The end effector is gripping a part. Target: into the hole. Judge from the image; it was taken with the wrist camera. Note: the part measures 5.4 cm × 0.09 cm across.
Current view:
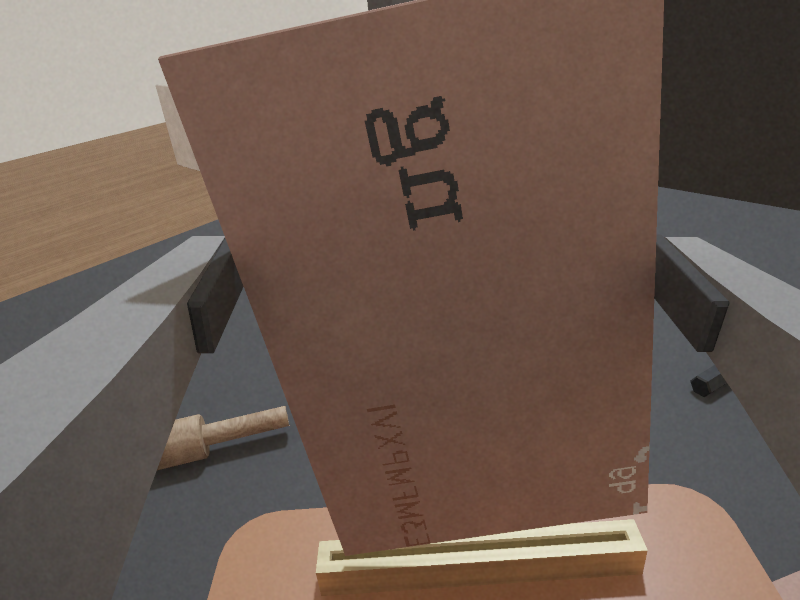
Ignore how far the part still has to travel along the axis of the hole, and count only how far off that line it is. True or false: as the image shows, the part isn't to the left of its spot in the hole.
True
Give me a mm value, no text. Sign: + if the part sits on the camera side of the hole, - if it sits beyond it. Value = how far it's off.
1
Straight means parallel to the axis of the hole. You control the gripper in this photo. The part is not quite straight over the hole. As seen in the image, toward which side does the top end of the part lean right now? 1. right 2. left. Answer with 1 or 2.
2
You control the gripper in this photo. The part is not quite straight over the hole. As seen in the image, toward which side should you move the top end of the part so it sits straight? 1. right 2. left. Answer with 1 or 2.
1
